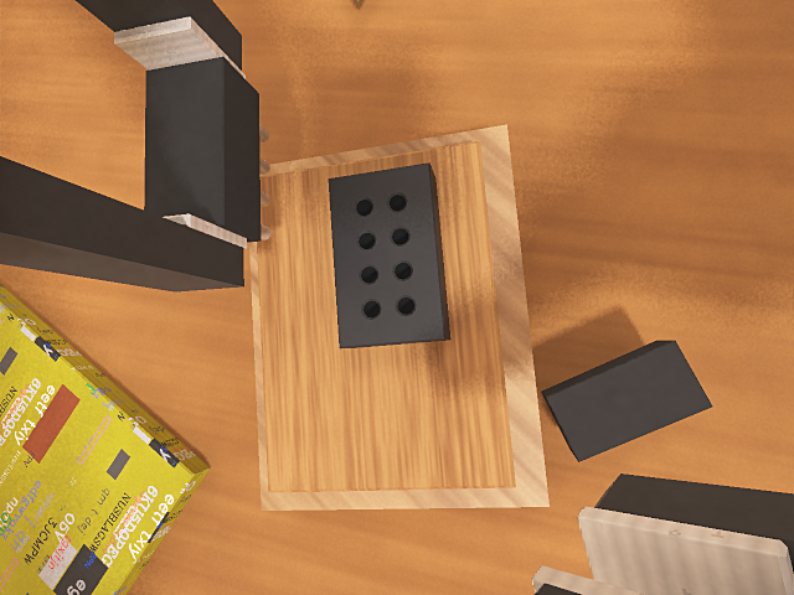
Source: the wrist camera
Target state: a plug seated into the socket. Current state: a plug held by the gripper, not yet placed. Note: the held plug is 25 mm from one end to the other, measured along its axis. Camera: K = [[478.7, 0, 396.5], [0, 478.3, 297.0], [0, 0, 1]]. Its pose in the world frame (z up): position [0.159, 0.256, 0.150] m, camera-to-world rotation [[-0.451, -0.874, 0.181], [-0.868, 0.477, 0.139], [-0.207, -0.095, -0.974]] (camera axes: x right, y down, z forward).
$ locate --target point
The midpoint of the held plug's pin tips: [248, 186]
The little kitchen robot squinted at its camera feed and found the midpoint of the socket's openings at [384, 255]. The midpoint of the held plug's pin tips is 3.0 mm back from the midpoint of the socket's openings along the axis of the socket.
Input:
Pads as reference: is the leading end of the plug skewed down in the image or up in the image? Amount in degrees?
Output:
0°
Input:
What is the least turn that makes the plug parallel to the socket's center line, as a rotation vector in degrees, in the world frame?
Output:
[0, 0, 0]
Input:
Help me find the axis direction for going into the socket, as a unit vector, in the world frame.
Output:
[0.00, 0.00, -1.00]
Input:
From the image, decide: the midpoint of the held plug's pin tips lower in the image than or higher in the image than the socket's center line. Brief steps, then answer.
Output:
Leading end at [248, 186], socket at [384, 255]
Gap along the axis ≈ 3.0 mm
Pushed straight in, it lands at [255, 190]
Its miss has a component of 72.5 px up in the image
Scale that way ≈ 4.12 px/mm
Offset = 72.5 / 4.12 = 17.6 mm
Answer: higher
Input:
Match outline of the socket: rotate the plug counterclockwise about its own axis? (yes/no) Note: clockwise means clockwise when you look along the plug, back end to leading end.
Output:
yes
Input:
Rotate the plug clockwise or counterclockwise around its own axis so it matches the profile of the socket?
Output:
counterclockwise
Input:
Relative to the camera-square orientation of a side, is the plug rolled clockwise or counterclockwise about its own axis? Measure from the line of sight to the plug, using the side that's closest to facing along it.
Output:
counterclockwise
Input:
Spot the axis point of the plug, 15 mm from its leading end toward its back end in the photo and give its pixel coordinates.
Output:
[212, 163]
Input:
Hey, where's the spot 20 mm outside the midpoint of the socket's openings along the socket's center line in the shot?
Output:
[359, 236]
